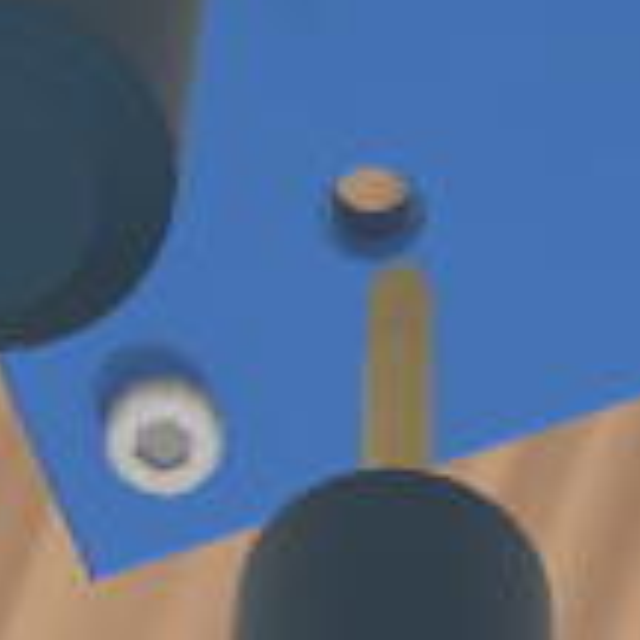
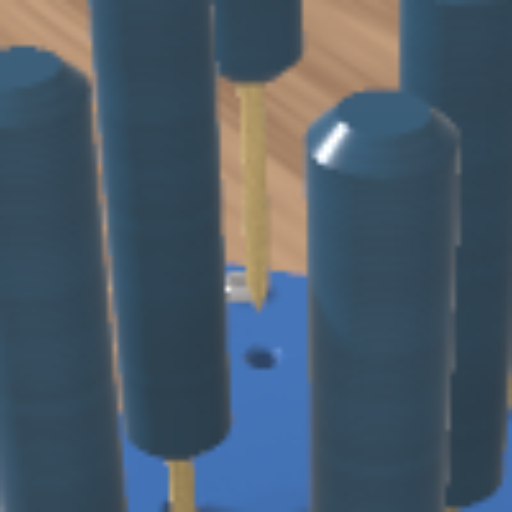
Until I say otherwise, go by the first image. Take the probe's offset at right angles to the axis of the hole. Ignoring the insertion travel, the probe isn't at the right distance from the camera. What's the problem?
It's too close to the camera.

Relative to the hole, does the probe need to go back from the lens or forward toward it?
Back from the lens, 0.8 mm.

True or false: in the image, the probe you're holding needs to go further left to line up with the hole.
True
